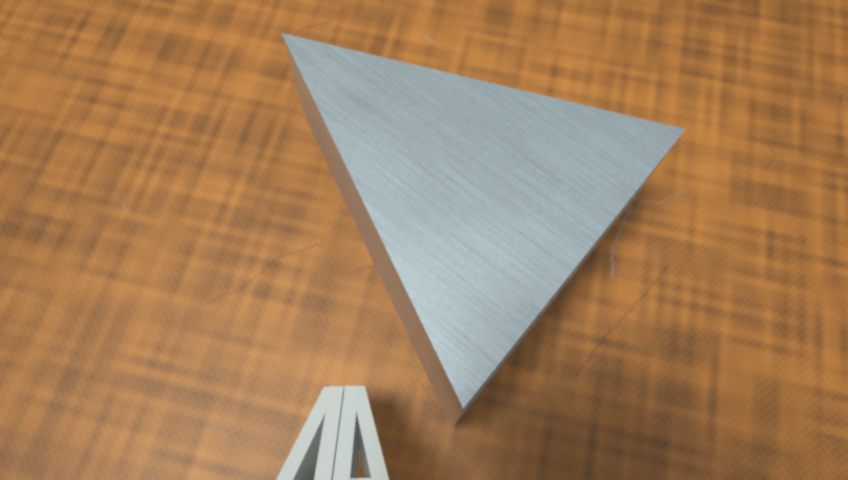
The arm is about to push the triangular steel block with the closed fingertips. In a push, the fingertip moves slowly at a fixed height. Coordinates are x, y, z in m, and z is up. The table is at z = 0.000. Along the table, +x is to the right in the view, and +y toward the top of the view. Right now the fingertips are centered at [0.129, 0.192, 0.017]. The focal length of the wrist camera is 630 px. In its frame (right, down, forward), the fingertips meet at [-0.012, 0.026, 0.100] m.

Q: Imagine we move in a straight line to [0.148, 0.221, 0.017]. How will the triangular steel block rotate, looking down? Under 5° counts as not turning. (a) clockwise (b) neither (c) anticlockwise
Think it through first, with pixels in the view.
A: The push goes from [345, 403] to [459, 238].
In the view, it goes mostly up.
The center of mass is at [467, 209]. Projected to the push's height, it's at [468, 201].
The push's line passes right of the center of mass.
Pushing up, right of the center of mass, turns it counterclockwise.
Answer: c

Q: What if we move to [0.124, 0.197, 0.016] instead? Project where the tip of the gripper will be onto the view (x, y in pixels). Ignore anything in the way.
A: [318, 371]

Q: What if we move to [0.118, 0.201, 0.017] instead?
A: [279, 348]
